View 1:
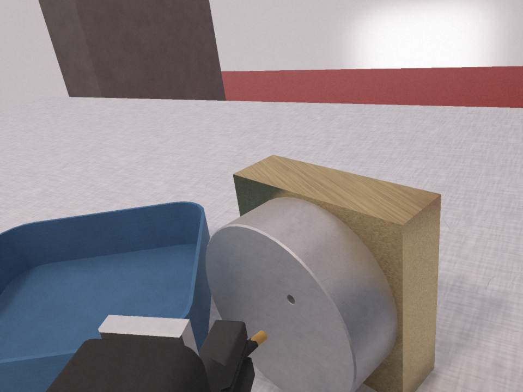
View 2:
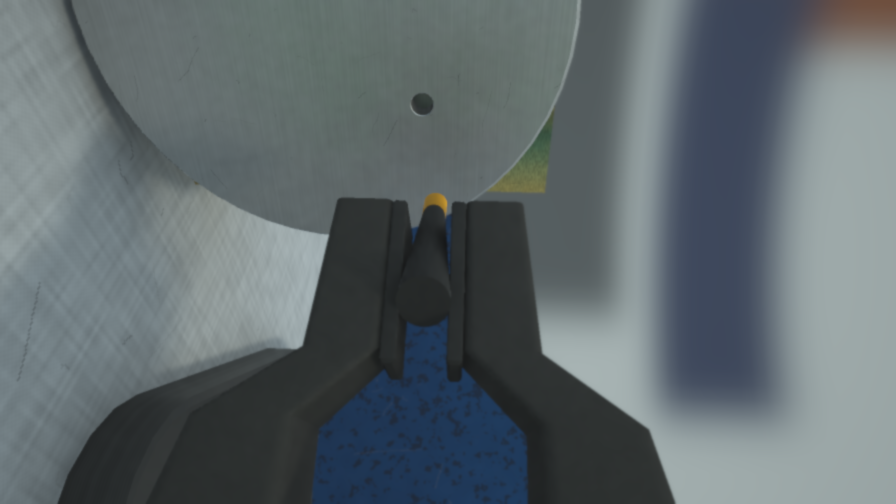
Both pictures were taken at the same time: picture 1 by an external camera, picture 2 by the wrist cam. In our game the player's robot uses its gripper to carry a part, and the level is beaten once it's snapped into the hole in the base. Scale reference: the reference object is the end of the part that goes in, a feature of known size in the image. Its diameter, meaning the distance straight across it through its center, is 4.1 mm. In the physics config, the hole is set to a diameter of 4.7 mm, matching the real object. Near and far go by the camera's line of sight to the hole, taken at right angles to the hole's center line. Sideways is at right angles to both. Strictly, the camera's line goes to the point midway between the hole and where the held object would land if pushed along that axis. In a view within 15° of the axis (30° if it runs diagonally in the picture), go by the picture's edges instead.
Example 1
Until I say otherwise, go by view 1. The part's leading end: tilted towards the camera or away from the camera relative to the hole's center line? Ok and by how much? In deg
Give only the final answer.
Towards, 0.5 degrees
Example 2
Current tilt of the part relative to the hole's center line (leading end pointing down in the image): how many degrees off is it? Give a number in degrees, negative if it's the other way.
0.5
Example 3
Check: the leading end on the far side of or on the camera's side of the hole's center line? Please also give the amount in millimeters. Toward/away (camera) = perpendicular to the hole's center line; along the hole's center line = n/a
Camera's side, 9.7 mm
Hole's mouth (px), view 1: (290, 299)
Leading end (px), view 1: (263, 334)
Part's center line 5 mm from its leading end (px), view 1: (254, 342)
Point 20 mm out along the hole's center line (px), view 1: (258, 324)
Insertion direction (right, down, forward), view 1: [0.71, -0.39, 0.59]
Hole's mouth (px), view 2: (422, 104)
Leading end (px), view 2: (435, 202)
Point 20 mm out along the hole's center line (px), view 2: (413, 138)
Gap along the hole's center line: 25.6 mm
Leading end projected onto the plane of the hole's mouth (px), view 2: (442, 149)
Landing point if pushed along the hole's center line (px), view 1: (306, 300)
